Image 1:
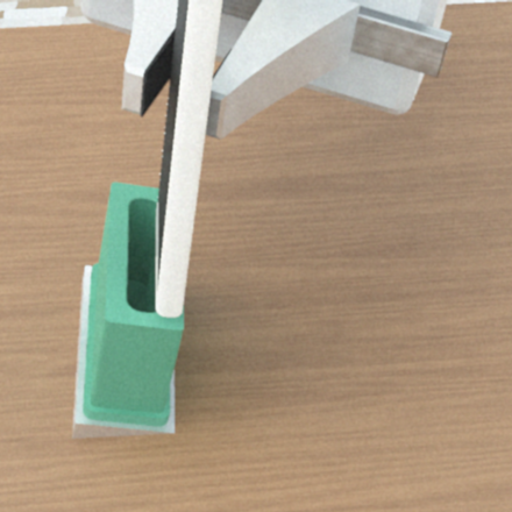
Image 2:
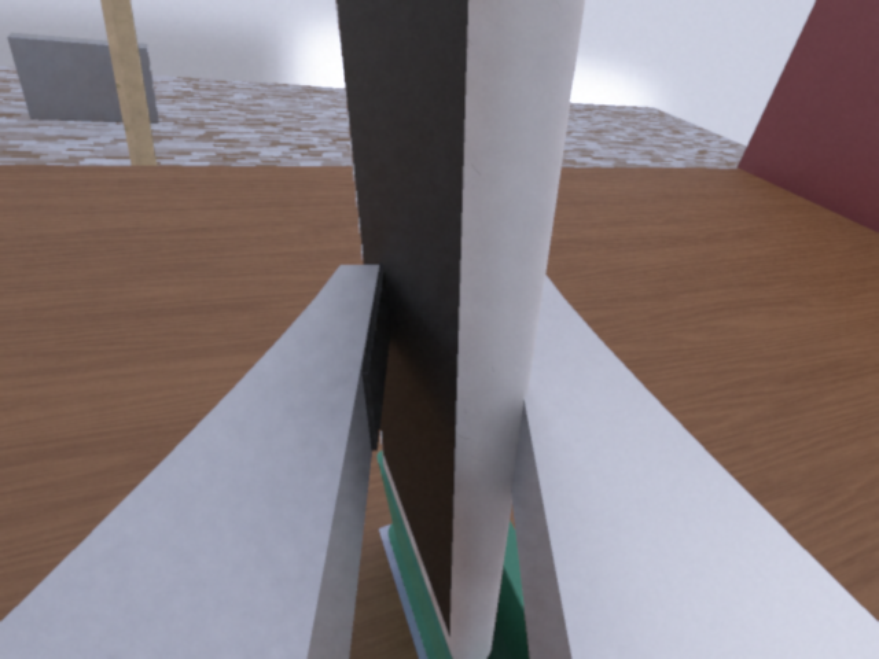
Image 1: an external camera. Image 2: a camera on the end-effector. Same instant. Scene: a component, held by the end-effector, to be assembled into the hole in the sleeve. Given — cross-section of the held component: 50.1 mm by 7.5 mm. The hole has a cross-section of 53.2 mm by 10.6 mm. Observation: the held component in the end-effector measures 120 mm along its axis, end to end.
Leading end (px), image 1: (168, 260)
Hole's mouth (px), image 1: (145, 252)
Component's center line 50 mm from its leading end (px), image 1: (184, 120)
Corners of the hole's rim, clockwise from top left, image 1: (129, 195), (162, 200), (163, 313), (126, 309)
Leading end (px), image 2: (429, 540)
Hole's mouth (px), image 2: (467, 551)
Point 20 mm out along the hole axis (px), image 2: (463, 498)
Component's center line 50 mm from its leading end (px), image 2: (425, 366)
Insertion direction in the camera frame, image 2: [0.07, 0.76, 0.64]
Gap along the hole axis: 1.7 mm
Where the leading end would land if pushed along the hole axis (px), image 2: (430, 544)
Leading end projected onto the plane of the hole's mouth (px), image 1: (167, 264)

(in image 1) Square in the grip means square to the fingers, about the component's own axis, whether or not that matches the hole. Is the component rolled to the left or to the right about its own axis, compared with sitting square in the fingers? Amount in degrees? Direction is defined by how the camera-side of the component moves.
Right, 21 degrees

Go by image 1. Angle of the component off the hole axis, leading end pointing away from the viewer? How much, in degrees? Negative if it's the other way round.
0

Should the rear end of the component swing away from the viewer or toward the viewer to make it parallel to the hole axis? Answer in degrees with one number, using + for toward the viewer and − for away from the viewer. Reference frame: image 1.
0

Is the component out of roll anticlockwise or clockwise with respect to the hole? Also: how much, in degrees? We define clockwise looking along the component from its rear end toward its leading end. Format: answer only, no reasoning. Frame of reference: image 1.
0 degrees

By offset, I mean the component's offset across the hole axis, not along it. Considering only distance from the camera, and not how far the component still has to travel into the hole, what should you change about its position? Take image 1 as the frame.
Move it farther from the camera

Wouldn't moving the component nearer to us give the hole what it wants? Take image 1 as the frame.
No

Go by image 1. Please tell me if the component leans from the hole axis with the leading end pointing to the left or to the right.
Right

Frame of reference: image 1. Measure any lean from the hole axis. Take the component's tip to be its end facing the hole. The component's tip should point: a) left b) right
a
